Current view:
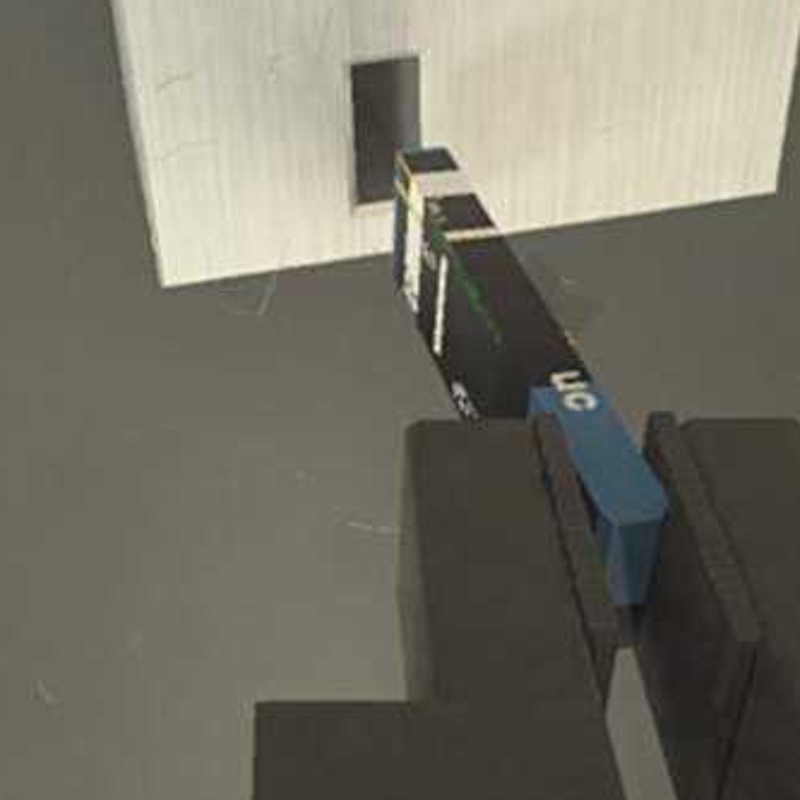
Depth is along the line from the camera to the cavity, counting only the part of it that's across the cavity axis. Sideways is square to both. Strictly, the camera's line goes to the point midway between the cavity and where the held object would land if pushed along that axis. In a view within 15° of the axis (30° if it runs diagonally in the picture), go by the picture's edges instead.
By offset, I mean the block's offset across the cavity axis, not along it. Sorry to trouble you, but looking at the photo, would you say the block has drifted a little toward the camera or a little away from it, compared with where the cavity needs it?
away
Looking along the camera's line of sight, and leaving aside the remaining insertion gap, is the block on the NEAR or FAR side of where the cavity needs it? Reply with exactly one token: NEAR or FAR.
FAR
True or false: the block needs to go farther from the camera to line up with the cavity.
False
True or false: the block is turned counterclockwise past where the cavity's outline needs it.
False
